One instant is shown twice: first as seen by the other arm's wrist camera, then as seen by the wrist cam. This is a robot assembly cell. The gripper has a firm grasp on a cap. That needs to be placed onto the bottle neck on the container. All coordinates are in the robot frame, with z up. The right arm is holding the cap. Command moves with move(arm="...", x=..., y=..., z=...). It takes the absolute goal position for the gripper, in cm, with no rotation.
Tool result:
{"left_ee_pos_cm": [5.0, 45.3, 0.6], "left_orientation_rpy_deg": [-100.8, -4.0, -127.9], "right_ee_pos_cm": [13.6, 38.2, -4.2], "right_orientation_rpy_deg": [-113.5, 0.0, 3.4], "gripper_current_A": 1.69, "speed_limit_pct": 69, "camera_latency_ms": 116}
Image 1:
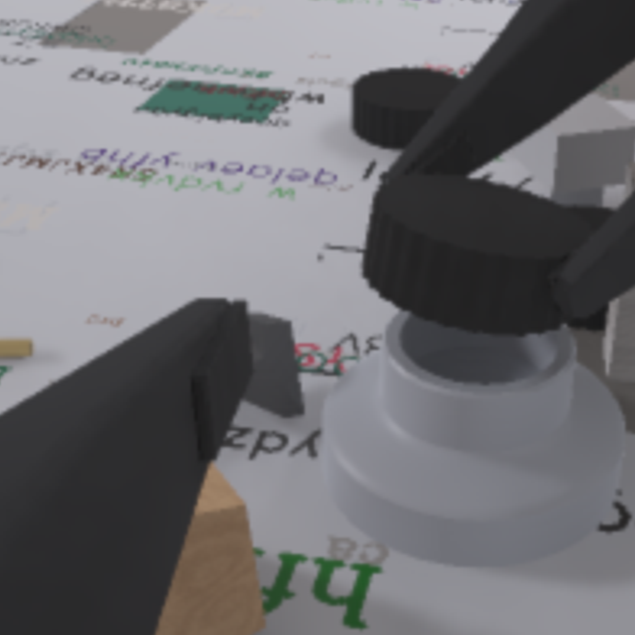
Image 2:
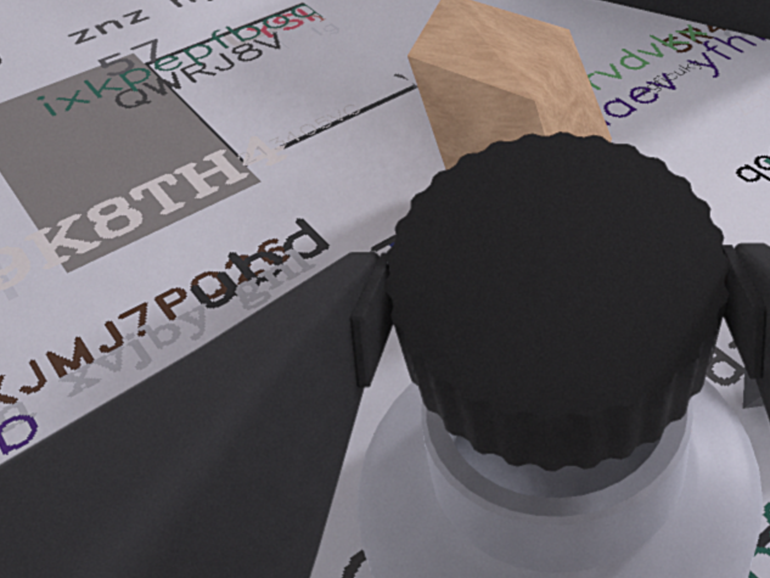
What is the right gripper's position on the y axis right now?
38.2 cm
